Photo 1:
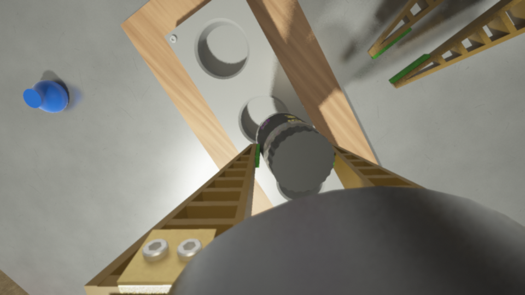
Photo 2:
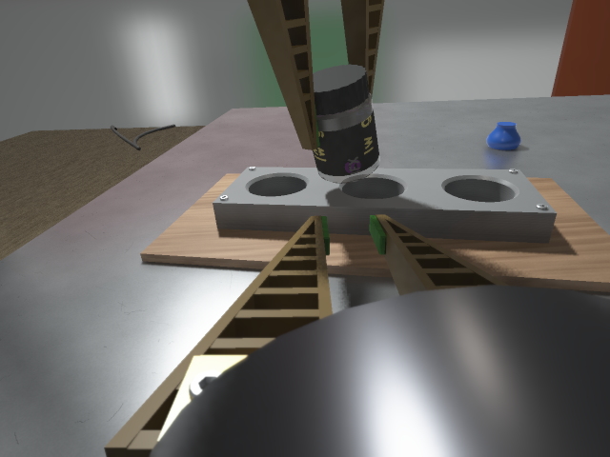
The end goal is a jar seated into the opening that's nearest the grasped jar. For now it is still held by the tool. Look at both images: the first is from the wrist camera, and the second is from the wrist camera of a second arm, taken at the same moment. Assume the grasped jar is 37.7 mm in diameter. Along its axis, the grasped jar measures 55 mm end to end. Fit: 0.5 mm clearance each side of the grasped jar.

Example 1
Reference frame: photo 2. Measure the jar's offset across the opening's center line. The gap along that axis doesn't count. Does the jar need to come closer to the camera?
No.
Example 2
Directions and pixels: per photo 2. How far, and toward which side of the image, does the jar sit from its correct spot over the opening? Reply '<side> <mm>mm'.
left 14.8mm
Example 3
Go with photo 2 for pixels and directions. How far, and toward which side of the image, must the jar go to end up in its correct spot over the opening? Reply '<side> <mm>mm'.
right 14.8mm
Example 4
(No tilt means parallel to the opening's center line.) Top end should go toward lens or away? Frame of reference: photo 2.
away
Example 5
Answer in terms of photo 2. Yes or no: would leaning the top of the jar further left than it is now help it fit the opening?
no
